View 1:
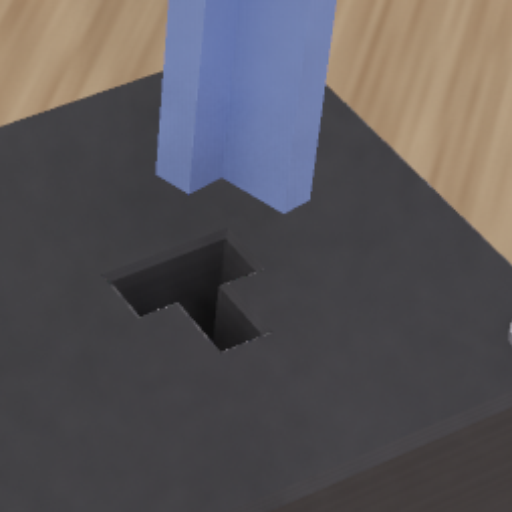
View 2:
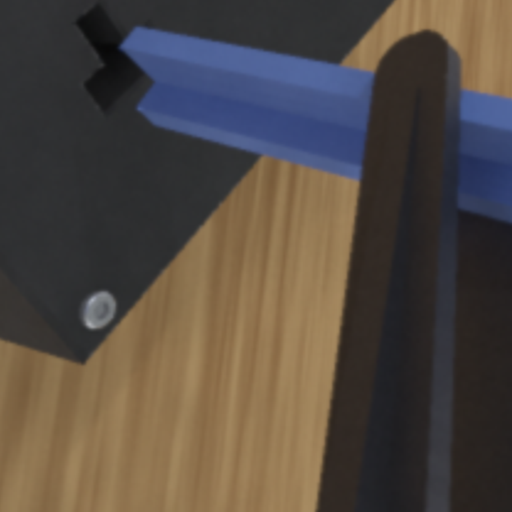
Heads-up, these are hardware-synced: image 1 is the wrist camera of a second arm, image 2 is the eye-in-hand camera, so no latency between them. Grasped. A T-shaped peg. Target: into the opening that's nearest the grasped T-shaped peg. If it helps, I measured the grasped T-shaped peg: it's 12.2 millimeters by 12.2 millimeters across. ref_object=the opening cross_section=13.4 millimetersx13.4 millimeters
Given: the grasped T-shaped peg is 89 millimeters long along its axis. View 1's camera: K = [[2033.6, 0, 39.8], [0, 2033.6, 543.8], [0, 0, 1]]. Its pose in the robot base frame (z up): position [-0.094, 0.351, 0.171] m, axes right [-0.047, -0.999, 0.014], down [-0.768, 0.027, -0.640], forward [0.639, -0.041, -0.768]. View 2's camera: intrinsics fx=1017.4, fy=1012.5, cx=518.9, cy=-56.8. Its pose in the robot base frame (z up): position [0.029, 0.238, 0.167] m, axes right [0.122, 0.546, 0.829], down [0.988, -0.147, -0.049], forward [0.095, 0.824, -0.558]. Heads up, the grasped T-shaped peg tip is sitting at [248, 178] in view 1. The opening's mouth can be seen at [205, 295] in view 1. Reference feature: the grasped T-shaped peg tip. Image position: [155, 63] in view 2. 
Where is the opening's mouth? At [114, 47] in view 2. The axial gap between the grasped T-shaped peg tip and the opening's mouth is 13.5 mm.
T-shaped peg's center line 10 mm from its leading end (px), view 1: [258, 83]
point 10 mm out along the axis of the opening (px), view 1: [213, 217]
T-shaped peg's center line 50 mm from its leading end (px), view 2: [443, 127]
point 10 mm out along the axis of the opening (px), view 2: [157, 48]
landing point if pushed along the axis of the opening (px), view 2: [96, 62]
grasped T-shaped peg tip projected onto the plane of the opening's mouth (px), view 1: [235, 285]
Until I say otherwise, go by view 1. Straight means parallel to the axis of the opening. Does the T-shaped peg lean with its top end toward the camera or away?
away
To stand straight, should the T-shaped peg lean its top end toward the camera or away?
toward
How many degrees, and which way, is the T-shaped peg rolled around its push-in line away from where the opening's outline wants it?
13° counterclockwise.
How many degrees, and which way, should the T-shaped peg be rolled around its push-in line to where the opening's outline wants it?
13° clockwise.
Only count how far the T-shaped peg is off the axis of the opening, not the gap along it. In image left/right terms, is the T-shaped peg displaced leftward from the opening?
No
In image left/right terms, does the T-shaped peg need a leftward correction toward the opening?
Yes
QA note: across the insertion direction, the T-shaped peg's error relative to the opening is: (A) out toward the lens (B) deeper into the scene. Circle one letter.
B
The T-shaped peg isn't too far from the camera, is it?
Yes, it is.
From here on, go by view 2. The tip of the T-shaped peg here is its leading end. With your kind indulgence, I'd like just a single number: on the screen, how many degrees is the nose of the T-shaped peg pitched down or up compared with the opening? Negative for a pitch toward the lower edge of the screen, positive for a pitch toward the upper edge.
+7°
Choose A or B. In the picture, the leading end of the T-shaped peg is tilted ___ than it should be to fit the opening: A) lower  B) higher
B
